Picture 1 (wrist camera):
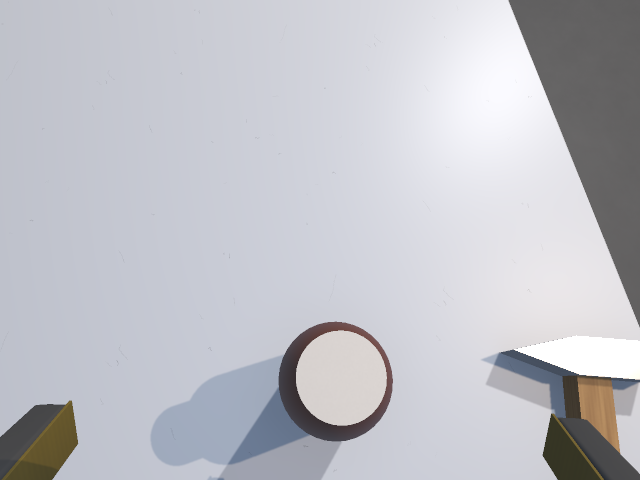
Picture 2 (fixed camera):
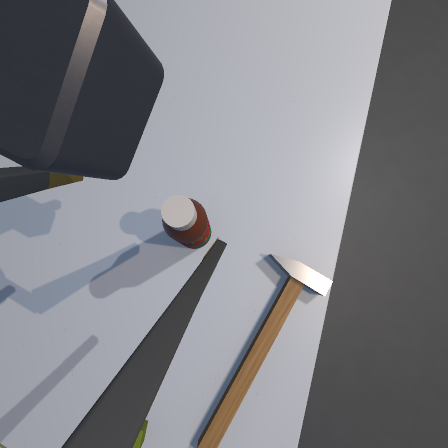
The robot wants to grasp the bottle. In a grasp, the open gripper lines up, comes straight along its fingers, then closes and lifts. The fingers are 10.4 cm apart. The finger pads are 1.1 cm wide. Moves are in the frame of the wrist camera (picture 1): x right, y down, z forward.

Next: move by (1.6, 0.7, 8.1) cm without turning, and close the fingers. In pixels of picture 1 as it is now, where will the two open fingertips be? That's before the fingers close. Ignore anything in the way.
(224, 358) and (483, 365)

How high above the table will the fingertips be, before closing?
7.8 cm

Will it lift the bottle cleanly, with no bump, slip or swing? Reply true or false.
true

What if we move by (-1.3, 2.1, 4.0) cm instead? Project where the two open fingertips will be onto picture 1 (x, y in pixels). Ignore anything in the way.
(104, 437) and (440, 446)

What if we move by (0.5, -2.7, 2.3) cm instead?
(140, 290) and (523, 300)

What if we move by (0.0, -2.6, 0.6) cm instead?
(89, 301) and (534, 314)
